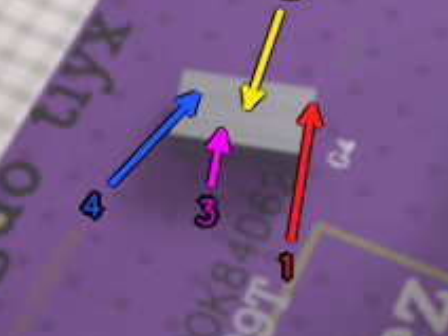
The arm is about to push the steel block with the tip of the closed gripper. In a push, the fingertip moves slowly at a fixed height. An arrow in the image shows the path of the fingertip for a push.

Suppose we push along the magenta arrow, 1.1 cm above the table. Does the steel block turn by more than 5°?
Yes
